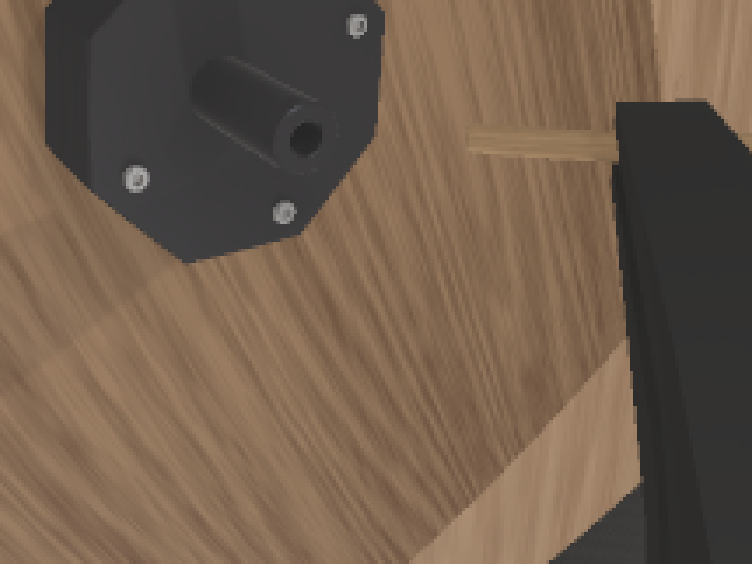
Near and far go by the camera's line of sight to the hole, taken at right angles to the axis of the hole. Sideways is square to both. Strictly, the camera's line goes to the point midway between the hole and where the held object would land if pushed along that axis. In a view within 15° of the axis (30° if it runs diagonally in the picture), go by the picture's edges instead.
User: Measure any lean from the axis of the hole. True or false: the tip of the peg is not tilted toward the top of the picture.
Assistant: True
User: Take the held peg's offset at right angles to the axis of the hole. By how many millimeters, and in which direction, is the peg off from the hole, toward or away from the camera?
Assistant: 14.6 mm away from the camera
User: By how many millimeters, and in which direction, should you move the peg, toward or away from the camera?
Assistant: 14.6 mm toward the camera
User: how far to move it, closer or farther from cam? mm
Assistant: closer, 14.6 mm
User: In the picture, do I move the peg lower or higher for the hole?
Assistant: Move it lower in the picture.
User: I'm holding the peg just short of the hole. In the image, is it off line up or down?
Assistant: up
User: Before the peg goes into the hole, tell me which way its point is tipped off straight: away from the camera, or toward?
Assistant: Toward
